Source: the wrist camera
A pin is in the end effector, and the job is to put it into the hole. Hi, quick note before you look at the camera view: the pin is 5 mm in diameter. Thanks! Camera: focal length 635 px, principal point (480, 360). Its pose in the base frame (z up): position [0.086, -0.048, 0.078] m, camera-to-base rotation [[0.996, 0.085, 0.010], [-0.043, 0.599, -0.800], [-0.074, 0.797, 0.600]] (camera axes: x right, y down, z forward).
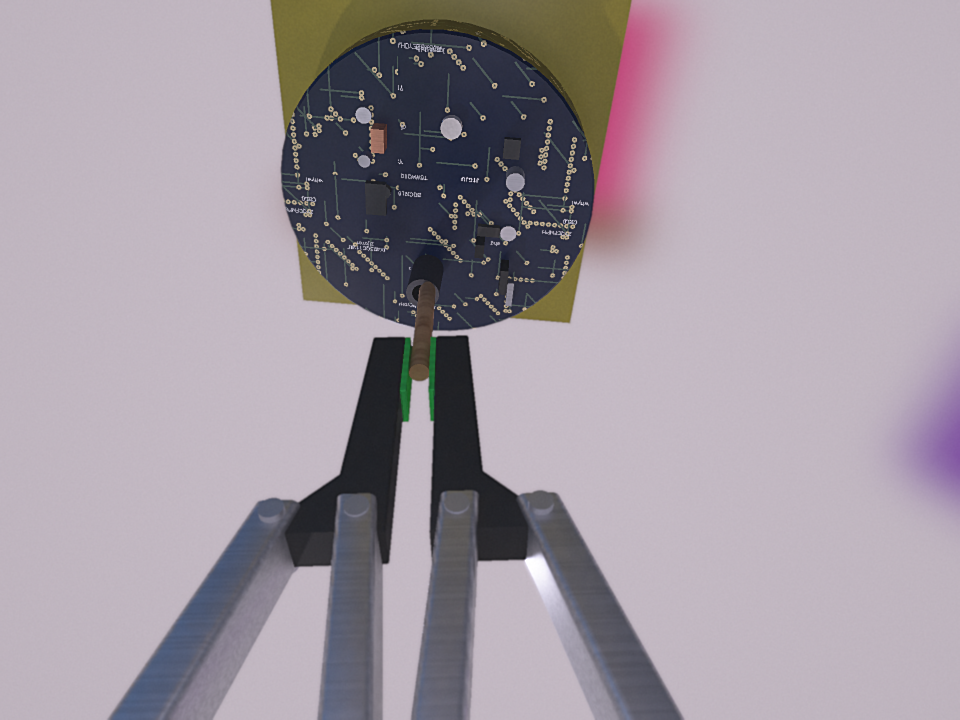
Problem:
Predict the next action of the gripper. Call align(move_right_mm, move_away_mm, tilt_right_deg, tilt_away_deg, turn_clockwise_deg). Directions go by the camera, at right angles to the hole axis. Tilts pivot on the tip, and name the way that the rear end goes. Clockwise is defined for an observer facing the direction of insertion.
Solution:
align(-1.1, 3.2, -3, 7, 0)
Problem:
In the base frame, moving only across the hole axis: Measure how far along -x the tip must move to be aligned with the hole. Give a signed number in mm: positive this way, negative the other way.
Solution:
1.6
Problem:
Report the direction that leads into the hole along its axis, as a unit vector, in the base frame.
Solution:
[0.00, -1.00, 0.00]
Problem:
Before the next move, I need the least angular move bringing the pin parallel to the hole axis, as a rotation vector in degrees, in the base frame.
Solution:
[6, 0, 4]
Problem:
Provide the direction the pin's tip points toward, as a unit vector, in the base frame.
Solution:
[-0.06, -0.99, 0.11]
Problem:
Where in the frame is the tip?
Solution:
(427, 286)
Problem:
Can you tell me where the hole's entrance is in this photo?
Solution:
(422, 293)
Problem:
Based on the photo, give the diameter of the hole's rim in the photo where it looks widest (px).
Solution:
21 px
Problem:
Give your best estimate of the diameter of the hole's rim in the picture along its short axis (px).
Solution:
18 px
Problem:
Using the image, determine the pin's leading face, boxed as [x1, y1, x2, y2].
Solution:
[422, 281, 433, 291]
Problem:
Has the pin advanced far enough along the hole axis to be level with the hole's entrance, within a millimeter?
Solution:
yes
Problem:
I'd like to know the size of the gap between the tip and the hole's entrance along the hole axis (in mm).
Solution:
0.4 mm
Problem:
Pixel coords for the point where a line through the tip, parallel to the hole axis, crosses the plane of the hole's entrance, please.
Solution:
(428, 286)
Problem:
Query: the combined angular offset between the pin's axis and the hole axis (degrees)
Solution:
7°
